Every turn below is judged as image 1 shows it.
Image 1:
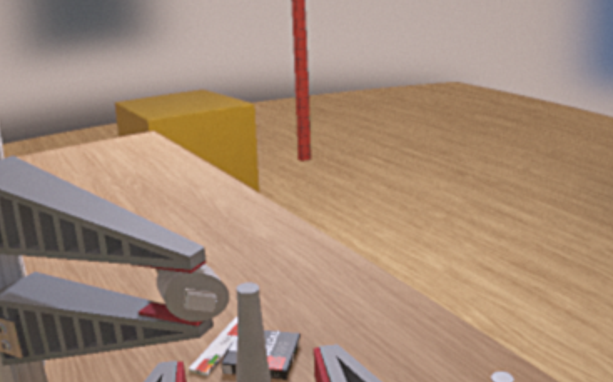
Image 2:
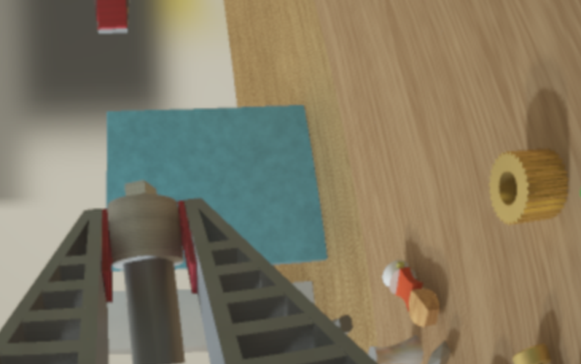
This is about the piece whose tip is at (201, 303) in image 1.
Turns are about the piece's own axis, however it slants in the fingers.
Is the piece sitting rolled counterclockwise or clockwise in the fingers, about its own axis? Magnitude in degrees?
Clockwise, 18.9°

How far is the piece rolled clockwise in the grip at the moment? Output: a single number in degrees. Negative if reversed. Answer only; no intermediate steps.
+18.9
